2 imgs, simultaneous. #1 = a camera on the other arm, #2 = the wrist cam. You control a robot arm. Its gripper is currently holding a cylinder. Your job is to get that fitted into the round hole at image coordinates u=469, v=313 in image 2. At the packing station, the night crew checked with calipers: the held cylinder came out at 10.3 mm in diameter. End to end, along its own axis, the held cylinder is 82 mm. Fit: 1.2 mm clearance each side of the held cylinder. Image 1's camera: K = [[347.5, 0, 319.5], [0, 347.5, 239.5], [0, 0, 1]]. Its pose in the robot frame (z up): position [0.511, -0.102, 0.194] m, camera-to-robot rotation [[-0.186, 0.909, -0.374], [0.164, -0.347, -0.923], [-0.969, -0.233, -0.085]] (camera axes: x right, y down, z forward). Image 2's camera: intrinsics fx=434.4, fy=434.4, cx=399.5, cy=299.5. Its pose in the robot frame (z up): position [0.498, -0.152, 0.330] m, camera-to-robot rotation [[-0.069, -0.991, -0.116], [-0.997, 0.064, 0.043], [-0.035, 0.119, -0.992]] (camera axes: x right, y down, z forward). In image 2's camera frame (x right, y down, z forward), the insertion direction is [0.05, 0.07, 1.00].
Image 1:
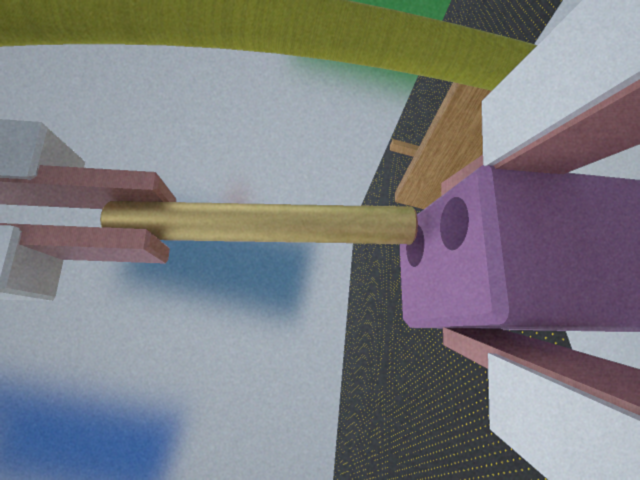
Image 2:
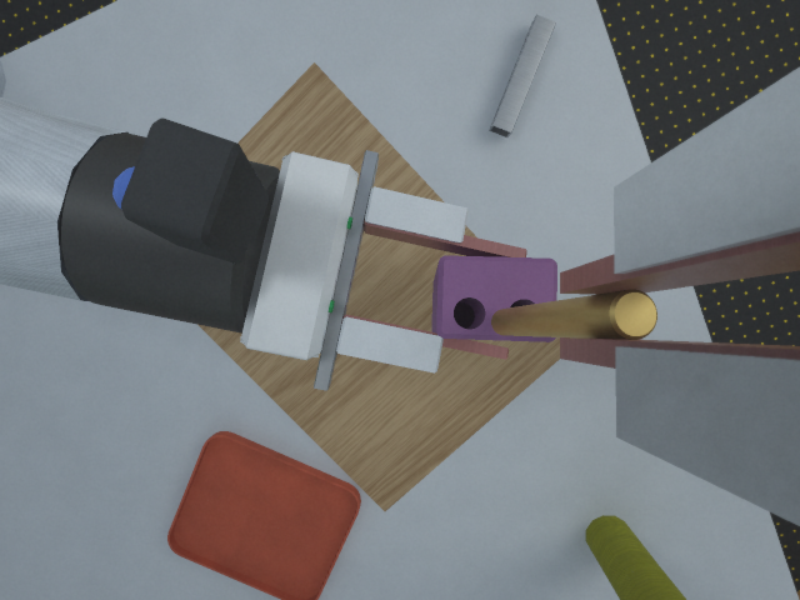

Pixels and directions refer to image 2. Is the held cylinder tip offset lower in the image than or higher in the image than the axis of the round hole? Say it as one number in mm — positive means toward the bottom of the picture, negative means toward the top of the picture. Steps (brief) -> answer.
Tip at (503, 322), round hole at (469, 313)
Gap along the axis ≈ 4.3 mm
Pushed straight in, it lands at (501, 322)
Its miss has a component of 9.1 px toward the bottom of the picture
Scale that way ≈ 2.5 px/mm
Offset = 9.1 / 2.5 = 3.6 mm
Answer: 3.6
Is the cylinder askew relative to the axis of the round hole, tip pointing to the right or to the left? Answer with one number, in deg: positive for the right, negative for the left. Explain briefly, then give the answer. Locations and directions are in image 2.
Tip at (503, 322)
50 mm back along its center line: (563, 318)
If it were straight, that would be at (538, 319)
The difference has a component of 25.3 px to the right
At about 3.7 px/mm, that's 25.3 / 3.7 = 6.8 mm
Its rear end leans asin(6.8 / 50) = 8° that way, so its tip points to the left
Answer: -8
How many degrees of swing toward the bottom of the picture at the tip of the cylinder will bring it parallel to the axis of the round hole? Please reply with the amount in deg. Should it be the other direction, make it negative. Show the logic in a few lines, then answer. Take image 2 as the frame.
Tip at (503, 322)
50 mm back along its center line: (563, 318)
If it were straight, that would be at (538, 319)
The difference has a component of 0.3 px toward the top of the picture
At about 3.65 px/mm, that's 0.3 / 3.65 = 0.1 mm
Its rear end leans asin(0.1 / 50) = 0° that way
Answer: 0
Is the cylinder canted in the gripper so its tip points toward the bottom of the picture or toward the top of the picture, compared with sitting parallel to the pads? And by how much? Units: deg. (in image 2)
0°
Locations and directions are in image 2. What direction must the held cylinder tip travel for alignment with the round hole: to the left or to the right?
left
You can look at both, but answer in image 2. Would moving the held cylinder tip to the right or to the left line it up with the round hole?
left
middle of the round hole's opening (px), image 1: (453, 223)
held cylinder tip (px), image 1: (412, 225)
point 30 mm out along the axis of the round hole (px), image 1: (329, 214)
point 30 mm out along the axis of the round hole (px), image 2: (479, 309)
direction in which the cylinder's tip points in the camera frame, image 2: [-0.09, 0.07, 0.99]
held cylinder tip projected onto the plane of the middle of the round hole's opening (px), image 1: (427, 226)
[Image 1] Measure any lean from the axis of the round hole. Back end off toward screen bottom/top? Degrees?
Toward screen bottom, 3°
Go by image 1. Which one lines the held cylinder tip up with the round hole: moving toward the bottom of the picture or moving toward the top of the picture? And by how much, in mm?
1.2 mm up
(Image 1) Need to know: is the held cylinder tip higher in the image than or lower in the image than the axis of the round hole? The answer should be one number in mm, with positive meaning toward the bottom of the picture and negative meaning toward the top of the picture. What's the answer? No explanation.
1.2
